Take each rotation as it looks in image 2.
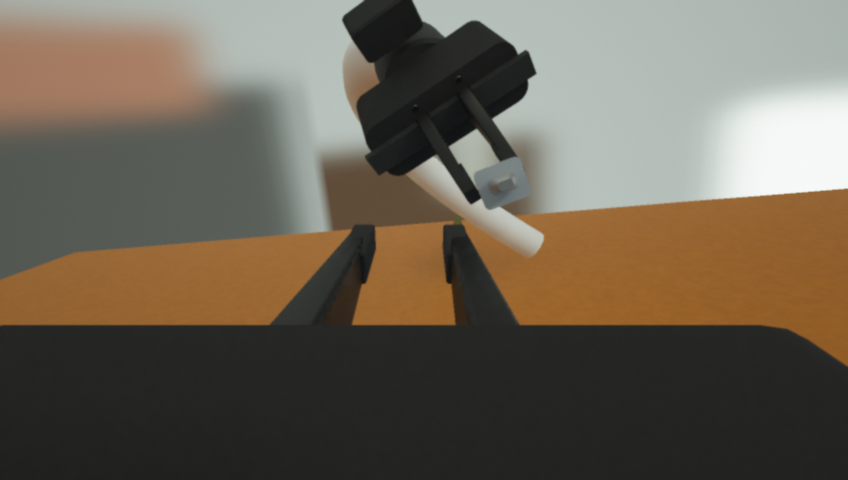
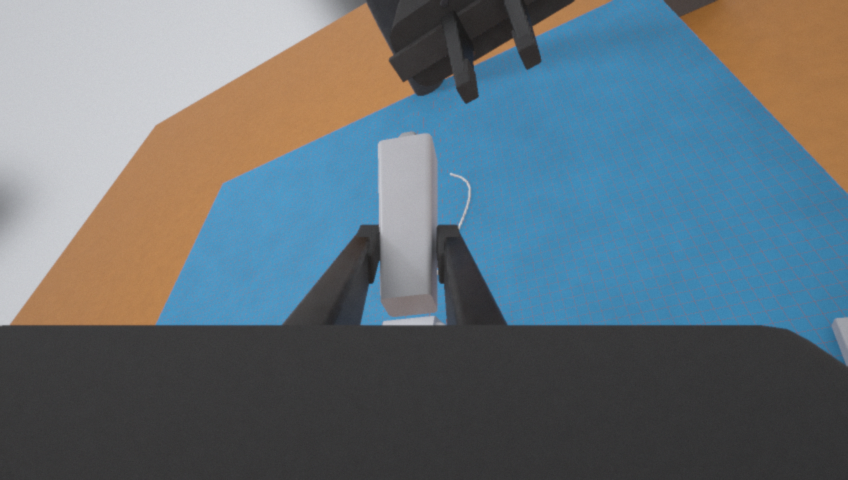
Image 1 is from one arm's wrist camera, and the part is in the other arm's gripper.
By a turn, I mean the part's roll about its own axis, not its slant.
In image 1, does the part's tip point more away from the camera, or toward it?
toward
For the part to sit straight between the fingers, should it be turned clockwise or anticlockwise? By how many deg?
clockwise, 11°
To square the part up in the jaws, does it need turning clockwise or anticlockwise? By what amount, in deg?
clockwise, 11°
